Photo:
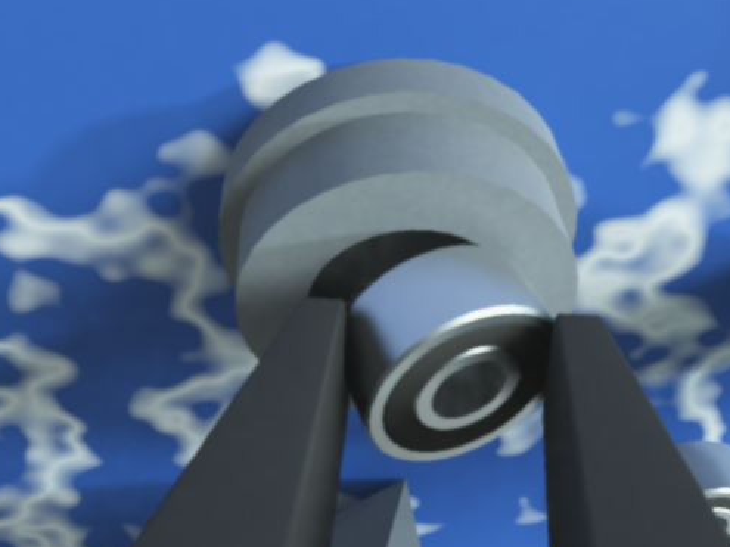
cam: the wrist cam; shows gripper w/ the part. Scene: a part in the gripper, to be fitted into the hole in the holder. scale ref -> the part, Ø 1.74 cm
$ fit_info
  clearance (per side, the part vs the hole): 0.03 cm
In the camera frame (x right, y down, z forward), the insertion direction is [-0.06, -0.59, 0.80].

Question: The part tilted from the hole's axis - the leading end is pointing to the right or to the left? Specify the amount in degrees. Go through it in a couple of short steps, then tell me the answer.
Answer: Leading end at (431, 324)
10 mm back along its center line: (485, 418)
If it were straight, that would be at (448, 424)
The difference has a component of 37.9 px to the right
At about 13.15 px/mm, that's 37.9 / 13.15 = 2.9 mm
Its tail end leans asin(2.9 / 10) = 17° that way, so its leading end points to the left
Answer: left, 17°
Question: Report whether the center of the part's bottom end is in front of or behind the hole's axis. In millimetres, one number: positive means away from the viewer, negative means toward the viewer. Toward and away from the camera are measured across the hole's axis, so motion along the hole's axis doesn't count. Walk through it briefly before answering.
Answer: Leading end at (431, 324), hole at (407, 305)
Gap along the axis ≈ 3.0 mm
Pushed straight in, it lands at (427, 298)
Its miss has a component of 4.3 px toward the viewer
Scale that way ≈ 7.85 px/mm
Offset = 4.3 / 7.85 = 0.5 mm
Answer: -0.5
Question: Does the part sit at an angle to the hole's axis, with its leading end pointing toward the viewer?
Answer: yes
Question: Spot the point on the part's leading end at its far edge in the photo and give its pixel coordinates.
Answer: (438, 384)
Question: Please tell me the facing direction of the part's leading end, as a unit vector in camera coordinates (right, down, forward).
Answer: [-0.35, -0.56, 0.75]
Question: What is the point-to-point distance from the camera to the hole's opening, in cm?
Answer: 8.0 cm
